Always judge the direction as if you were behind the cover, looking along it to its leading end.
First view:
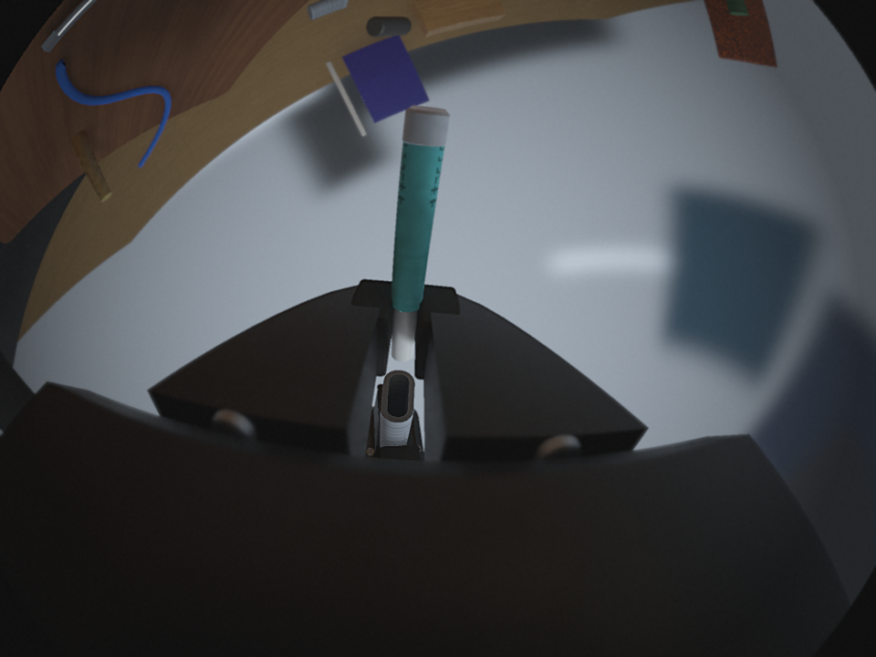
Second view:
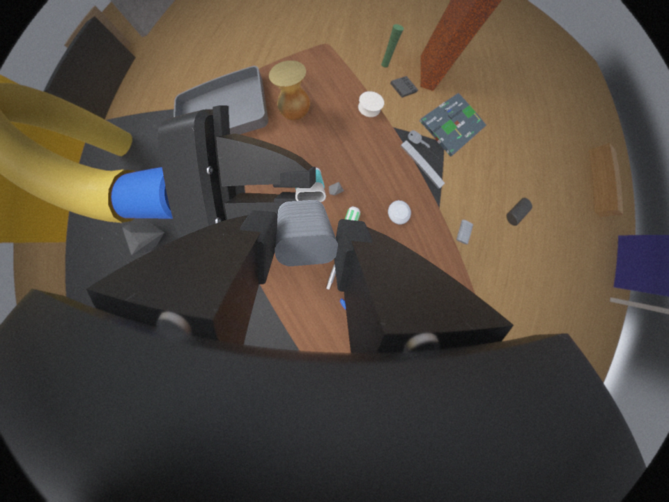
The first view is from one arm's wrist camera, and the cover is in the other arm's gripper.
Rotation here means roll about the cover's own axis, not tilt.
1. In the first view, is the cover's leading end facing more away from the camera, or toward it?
Toward
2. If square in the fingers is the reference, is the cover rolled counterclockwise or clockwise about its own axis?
Counterclockwise
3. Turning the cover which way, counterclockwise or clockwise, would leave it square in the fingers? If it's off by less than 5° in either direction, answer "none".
Clockwise
